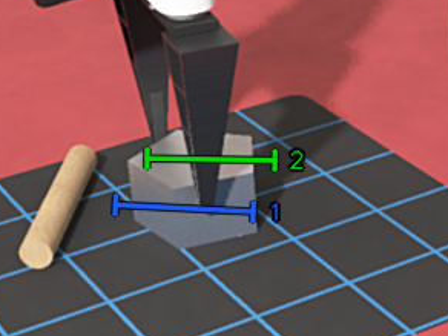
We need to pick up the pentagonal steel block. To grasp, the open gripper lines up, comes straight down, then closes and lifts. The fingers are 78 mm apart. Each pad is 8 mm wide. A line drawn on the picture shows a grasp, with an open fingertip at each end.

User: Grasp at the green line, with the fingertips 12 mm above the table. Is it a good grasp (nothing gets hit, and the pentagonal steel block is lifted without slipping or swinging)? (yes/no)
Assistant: no
